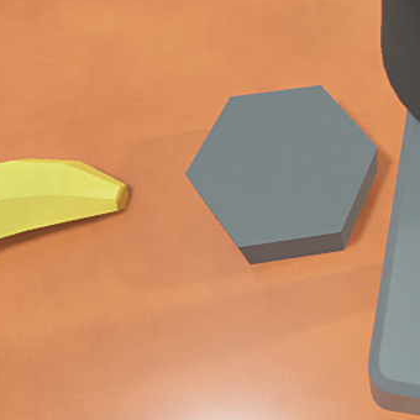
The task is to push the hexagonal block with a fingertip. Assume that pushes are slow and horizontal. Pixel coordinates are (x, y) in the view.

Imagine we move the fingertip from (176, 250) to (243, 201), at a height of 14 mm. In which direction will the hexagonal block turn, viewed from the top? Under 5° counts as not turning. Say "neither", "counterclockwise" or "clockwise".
neither
